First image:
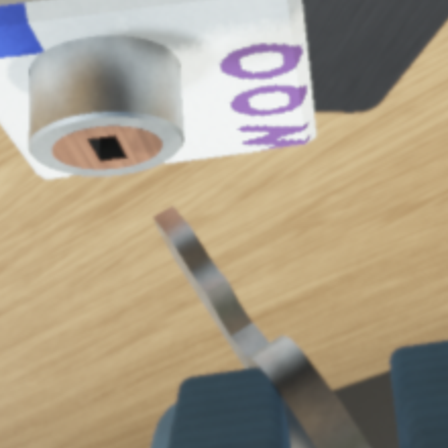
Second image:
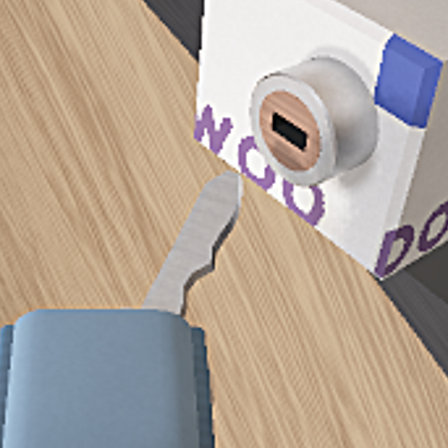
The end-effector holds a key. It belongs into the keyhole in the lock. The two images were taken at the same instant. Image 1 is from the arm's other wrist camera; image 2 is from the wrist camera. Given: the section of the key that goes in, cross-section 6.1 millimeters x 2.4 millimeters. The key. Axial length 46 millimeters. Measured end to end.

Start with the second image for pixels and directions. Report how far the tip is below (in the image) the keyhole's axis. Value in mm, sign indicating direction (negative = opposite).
2.8
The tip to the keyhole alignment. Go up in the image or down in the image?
up
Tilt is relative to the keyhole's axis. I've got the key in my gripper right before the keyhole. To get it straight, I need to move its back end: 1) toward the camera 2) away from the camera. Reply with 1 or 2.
1
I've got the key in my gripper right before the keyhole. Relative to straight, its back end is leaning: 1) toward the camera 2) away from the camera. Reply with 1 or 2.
2
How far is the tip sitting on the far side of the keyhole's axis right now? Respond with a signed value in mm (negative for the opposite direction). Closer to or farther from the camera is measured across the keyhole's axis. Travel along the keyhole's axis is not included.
5.2
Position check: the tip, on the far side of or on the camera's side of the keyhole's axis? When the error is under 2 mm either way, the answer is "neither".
far side
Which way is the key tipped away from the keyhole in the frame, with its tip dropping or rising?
rising
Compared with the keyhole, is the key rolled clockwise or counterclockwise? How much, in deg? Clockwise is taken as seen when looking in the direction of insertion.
0.0 deg
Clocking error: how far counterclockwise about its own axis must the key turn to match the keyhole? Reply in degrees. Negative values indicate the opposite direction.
0.0
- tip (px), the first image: (164,216)
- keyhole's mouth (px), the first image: (107,148)
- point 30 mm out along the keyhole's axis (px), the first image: (114,437)
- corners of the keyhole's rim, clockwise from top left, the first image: (86,138), (115,134), (128,157), (99,161)
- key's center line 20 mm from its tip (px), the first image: (251,347)
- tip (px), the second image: (235,176)
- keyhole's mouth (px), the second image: (289,131)
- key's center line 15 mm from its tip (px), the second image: (189,265)
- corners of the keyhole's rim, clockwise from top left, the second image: (273,110), (308,133), (304,152), (271,129)
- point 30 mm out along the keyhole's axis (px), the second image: (118,206)
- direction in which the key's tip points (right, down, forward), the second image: [0.46, -0.87, 0.17]
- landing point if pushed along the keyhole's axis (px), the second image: (276,158)
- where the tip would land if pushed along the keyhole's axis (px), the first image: (161,146)
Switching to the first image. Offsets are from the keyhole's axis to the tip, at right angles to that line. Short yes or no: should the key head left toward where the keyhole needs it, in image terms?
Yes
